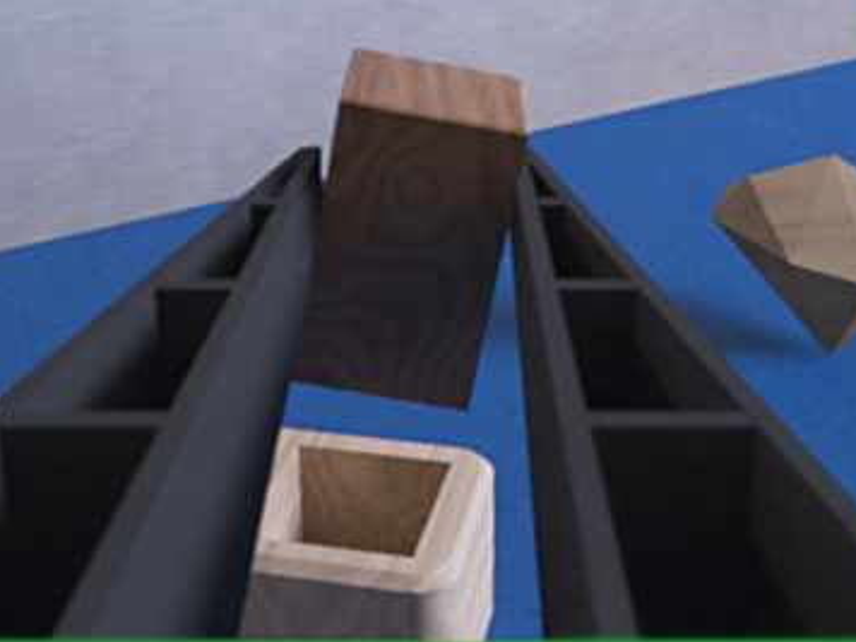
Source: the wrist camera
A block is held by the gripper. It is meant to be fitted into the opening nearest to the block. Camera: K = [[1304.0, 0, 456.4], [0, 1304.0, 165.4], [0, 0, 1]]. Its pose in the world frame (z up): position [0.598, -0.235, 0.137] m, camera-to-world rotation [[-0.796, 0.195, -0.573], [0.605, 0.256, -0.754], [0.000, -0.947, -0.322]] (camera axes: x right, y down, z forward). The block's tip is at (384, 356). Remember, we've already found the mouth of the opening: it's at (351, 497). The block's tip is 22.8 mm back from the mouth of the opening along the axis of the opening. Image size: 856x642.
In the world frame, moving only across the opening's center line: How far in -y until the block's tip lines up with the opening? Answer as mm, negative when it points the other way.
2.2
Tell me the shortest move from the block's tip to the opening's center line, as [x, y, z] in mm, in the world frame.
[5.0, -2.2, 0.0]
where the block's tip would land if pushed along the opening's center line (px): (387, 492)
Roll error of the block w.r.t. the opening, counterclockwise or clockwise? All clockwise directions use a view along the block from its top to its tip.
counterclockwise
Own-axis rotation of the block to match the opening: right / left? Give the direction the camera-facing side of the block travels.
left
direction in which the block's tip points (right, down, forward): [-0.19, 0.92, 0.34]
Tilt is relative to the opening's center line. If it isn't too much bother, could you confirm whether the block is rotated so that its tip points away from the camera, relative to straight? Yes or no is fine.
Yes
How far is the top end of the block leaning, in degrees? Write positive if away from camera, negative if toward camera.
-2.3°
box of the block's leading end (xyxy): [295, 306, 464, 411]
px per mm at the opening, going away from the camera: 3.7
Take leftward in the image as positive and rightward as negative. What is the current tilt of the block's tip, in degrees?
10.6°
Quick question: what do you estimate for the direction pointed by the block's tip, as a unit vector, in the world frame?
[0.13, -0.13, -0.98]
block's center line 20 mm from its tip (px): (408, 231)
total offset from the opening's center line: 5.4 mm
